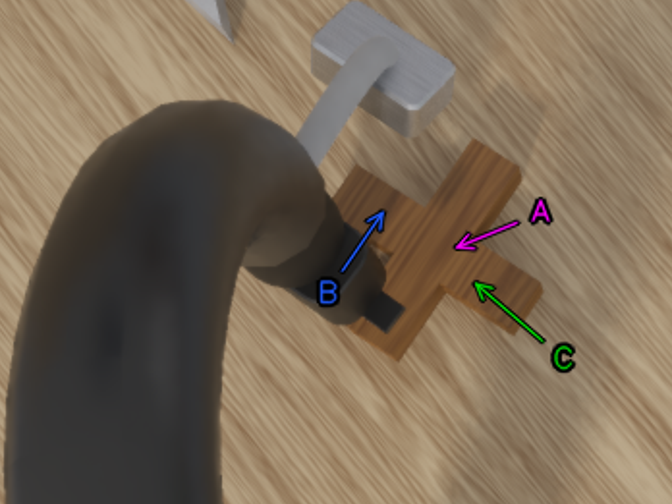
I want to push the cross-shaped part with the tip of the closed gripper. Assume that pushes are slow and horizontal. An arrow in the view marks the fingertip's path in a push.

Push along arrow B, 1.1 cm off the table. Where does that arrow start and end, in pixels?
From (342, 271) to (382, 212)

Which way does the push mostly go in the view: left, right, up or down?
up

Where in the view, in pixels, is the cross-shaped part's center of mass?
(435, 250)

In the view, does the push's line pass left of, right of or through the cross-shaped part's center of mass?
Left of it

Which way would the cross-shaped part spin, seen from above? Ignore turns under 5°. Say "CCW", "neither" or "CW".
CW
